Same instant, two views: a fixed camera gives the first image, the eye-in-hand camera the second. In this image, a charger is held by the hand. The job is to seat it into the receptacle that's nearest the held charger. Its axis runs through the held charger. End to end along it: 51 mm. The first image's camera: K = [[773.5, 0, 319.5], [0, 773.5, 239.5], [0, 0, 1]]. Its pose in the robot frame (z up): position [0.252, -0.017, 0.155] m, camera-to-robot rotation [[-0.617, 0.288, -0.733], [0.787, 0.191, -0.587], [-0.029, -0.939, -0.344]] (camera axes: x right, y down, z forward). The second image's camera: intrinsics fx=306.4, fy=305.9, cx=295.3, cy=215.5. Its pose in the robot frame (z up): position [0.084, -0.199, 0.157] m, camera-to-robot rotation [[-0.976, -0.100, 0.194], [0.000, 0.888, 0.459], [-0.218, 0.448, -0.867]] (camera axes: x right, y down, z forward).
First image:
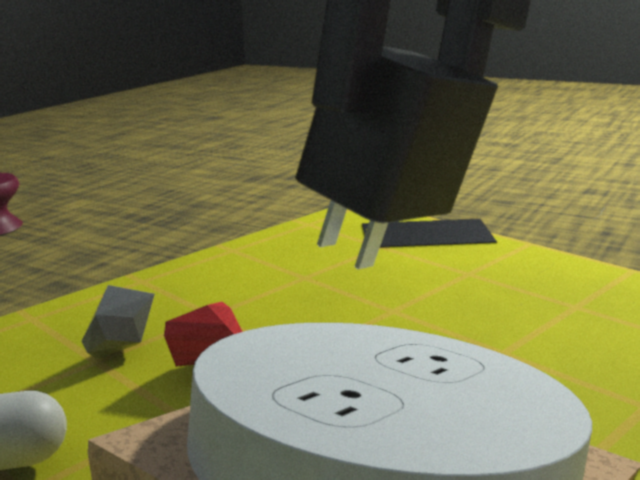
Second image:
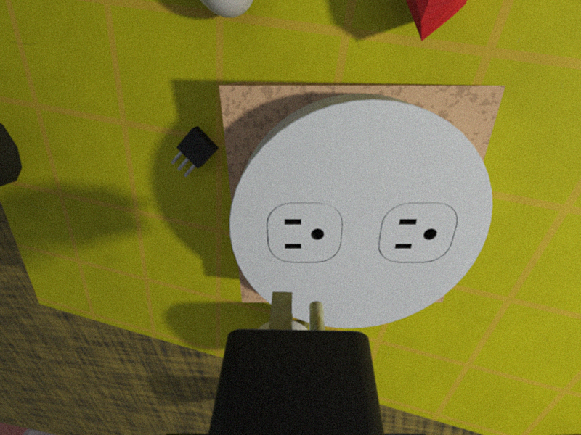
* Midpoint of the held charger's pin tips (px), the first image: [355, 254]
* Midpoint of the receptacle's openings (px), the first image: [338, 399]
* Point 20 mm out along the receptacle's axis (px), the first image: [346, 329]
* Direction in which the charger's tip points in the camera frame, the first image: [-0.28, 0.90, 0.33]
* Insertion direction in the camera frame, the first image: [-0.11, 0.98, 0.18]
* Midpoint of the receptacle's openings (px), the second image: [304, 234]
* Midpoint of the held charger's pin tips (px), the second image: [298, 303]
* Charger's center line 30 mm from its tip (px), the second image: [296, 405]
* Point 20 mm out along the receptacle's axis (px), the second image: [305, 260]
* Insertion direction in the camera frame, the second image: [0.00, -0.46, 0.89]
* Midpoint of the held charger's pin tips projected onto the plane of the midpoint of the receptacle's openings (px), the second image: [297, 238]
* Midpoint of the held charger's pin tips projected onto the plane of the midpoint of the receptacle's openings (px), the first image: [338, 404]
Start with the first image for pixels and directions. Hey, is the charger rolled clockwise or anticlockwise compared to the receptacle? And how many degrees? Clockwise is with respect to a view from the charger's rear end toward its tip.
0°
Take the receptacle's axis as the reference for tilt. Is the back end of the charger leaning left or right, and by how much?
Right, 11°
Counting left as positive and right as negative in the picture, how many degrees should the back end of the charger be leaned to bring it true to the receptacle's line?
11°
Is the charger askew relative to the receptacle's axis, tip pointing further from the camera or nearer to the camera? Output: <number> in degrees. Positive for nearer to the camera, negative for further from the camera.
-9
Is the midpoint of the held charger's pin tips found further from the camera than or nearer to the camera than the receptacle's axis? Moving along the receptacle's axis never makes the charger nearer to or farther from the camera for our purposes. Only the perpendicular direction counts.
Nearer
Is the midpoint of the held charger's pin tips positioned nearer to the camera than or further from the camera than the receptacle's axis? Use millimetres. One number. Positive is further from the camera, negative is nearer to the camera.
-3.6
